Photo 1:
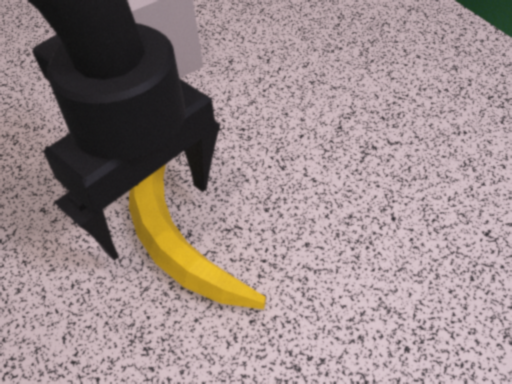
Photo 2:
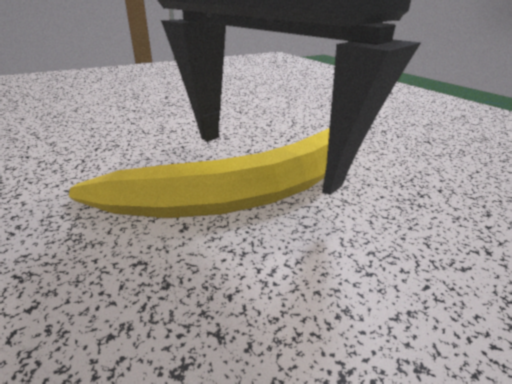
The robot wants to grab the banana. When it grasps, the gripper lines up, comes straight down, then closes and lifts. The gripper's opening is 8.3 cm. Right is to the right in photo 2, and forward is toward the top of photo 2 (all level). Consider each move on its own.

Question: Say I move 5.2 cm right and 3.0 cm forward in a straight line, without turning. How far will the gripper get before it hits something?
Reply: All the way

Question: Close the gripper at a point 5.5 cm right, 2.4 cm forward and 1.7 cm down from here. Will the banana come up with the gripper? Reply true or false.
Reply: true

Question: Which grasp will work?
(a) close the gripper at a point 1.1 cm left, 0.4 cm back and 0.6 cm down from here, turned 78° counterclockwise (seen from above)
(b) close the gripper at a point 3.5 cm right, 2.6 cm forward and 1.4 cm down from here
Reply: (b)

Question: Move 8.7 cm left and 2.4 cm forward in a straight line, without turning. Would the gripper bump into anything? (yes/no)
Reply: yes
